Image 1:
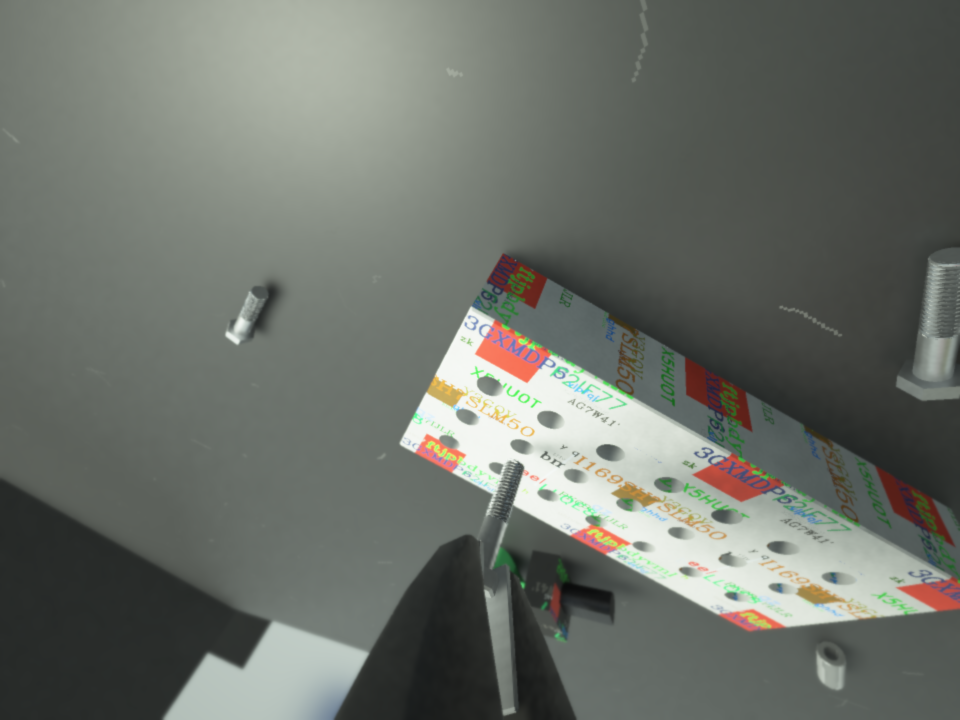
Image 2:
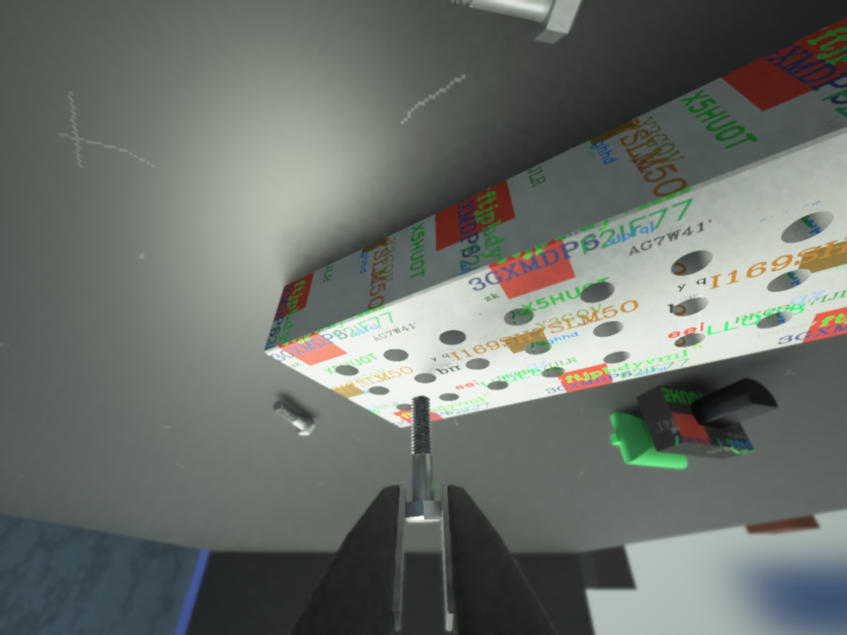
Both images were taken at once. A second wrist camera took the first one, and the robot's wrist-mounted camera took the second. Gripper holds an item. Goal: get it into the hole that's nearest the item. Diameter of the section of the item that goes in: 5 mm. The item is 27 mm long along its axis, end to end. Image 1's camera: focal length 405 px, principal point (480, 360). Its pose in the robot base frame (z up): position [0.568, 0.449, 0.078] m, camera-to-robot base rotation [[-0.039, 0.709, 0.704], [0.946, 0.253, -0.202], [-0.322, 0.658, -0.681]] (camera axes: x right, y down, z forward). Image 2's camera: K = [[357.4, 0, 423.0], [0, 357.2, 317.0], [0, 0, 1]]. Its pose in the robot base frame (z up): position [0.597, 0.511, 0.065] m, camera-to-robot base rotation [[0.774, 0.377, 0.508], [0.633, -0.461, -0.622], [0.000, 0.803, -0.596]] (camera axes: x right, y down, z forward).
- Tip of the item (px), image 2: (420, 398)

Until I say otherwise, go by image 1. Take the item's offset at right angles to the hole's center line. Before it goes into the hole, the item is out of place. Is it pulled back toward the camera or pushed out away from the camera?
Pulled back

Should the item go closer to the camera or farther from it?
Farther

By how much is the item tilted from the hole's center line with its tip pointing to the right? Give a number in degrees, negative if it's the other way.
1.3

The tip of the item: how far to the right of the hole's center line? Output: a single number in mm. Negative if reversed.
-0.3
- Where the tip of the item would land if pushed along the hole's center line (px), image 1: (521, 443)
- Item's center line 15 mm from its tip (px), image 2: (422, 460)
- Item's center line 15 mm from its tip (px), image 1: (494, 526)
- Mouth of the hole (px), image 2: (425, 378)
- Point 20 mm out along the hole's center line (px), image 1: (498, 524)

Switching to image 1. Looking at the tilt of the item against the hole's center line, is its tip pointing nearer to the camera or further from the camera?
Nearer

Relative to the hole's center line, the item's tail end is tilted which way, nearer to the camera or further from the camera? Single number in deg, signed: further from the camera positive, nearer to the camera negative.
3.4
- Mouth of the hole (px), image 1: (522, 447)
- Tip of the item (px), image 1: (515, 464)
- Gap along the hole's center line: 6.0 mm
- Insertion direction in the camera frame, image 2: [0.00, -0.80, 0.60]
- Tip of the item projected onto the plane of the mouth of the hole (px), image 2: (420, 377)

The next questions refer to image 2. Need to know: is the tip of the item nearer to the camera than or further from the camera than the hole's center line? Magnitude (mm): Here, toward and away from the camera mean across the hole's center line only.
0.6 mm nearer

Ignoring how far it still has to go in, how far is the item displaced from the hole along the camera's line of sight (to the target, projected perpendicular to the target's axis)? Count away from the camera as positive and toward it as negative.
-0.6 mm

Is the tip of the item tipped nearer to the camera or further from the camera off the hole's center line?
Nearer
